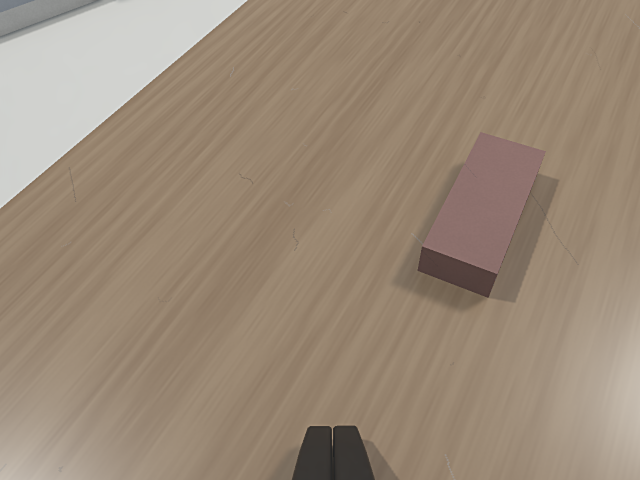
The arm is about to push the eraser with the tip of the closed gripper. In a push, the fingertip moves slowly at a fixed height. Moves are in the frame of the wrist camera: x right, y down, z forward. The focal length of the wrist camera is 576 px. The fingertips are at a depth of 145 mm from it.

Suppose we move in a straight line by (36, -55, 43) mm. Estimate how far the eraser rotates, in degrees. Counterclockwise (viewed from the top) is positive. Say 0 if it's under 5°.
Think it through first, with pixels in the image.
The push goes from (332, 437) to (439, 224).
In the image, it goes mostly up.
The center of mass is at (484, 208). Projected to the push's height, it's at (482, 213).
The push's line passes left of the center of mass.
Pushing up, left of the center of mass, turns it clockwise.
Answer: -9

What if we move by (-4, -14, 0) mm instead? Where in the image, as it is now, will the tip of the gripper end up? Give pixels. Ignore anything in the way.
(318, 380)
